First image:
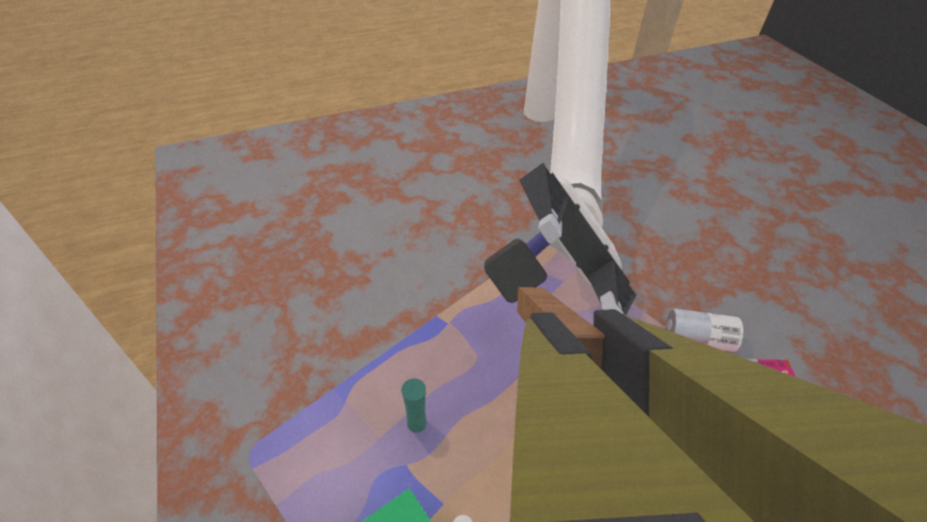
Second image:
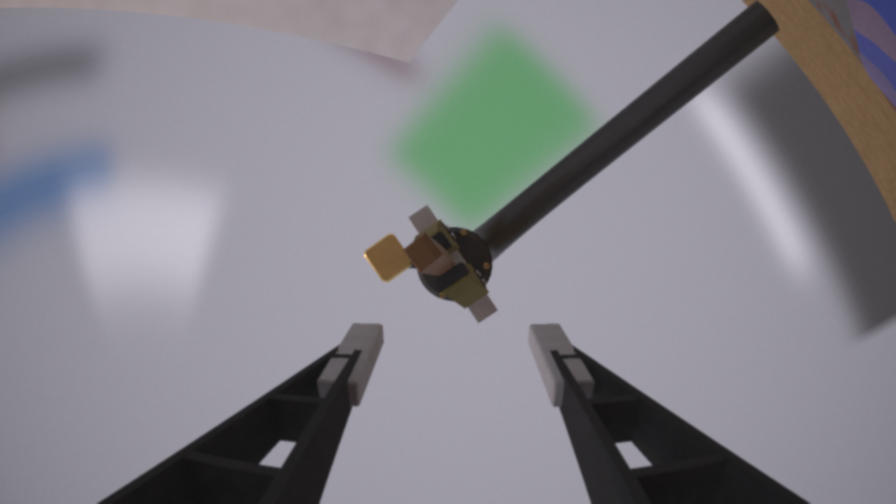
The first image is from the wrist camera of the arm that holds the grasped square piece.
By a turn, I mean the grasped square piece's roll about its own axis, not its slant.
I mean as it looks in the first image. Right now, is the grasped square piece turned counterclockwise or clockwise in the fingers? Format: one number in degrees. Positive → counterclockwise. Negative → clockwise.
-5.2

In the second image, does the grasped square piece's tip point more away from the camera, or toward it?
Toward
